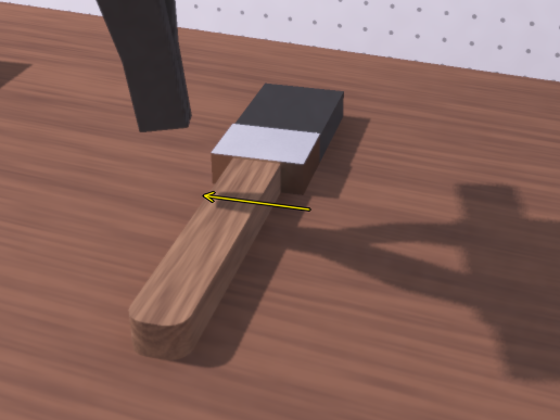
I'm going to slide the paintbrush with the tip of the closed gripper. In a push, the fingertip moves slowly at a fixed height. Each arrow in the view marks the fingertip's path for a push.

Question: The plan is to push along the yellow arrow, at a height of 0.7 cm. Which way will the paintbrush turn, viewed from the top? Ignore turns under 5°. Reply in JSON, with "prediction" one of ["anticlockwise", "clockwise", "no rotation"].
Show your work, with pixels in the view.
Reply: The push goes from (309, 209) to (204, 195).
In the view, it goes mostly left.
The center of mass is at (255, 177).
The push's line passes below the center of mass.
Pushing left, below the center of mass, turns it clockwise.
Answer: {"prediction": "clockwise"}
